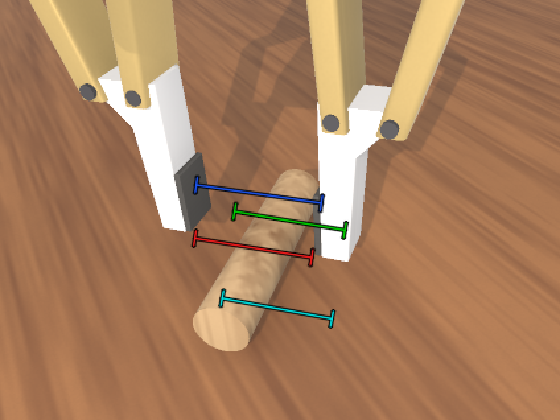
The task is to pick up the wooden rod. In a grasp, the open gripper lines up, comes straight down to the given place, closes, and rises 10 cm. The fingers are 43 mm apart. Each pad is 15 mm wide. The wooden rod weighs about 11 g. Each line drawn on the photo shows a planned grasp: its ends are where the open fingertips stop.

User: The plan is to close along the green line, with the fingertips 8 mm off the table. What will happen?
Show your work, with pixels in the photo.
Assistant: Open fingertips: [234, 211] and [344, 230]
Way in: clear.
The fingers overlap it by 10 mm from their tips.
Width at the pads: 17 mm
Once gripped, the pads press on it head-on.
Weight: about 11 g
Center of mass: [265, 249], 20 mm horizontally from the middle of where it's gripped
The pads can hold that.
Answer: It's held firmly, and lifts cleanly.
